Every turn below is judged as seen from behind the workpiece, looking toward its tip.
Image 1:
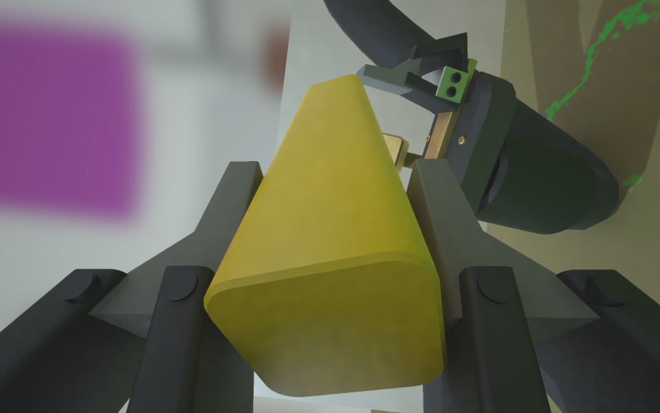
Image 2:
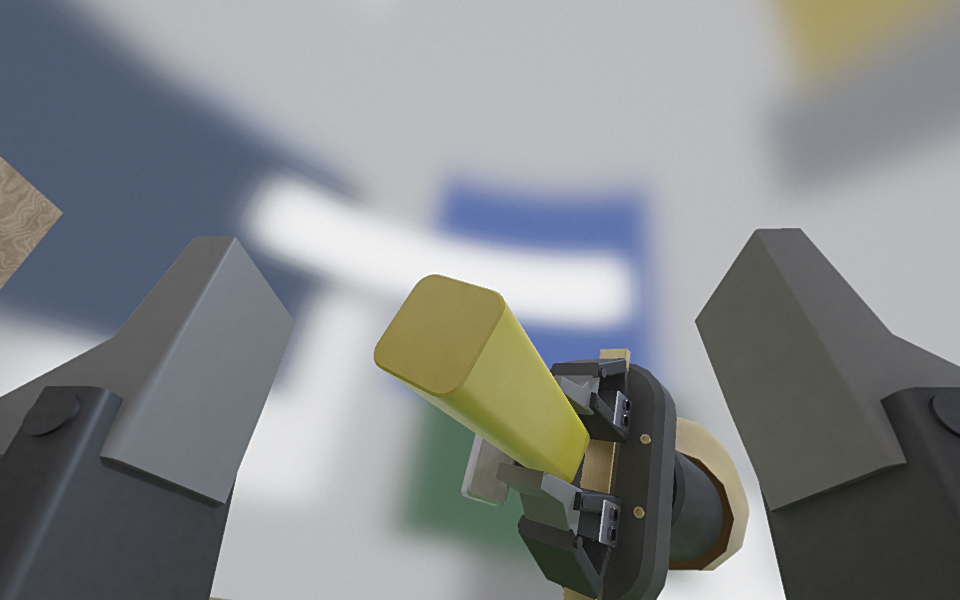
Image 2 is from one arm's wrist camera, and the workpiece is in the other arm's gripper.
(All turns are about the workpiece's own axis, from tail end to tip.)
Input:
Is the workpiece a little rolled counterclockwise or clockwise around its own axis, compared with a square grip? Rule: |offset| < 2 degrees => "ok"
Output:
Counterclockwise
